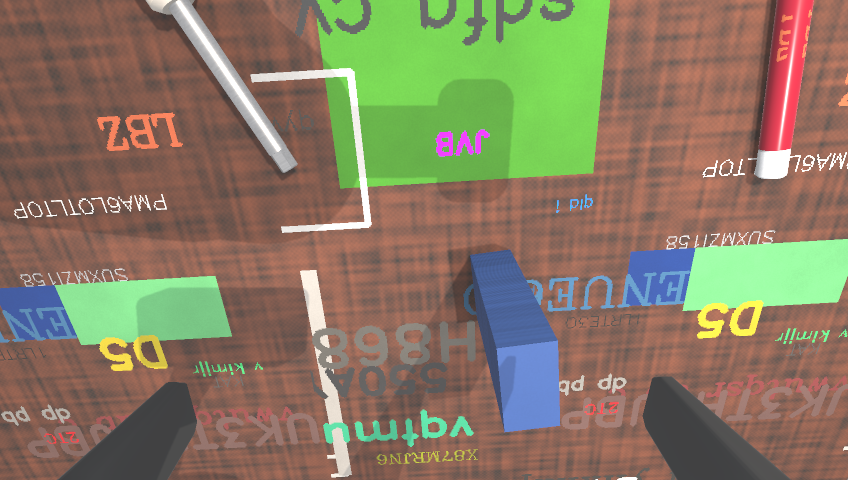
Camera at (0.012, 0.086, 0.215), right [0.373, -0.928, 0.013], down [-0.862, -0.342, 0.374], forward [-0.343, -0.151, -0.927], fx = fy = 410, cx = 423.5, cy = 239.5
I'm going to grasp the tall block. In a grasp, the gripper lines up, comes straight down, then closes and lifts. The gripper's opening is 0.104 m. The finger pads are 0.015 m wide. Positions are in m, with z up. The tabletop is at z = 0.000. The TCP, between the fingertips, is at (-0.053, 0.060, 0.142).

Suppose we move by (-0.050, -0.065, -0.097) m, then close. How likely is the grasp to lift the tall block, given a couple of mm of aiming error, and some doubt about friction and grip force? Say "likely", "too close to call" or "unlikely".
likely

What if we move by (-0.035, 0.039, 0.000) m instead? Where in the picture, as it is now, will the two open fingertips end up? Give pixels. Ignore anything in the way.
(5, 464) and (433, 458)

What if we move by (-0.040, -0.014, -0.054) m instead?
(280, 384) and (547, 381)

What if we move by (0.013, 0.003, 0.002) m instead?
(182, 362) and (671, 357)

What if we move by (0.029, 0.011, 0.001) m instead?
(156, 286) and (681, 281)

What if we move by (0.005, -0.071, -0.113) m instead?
(451, 269) and (656, 267)

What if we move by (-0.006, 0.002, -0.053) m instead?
(259, 301) and (553, 299)
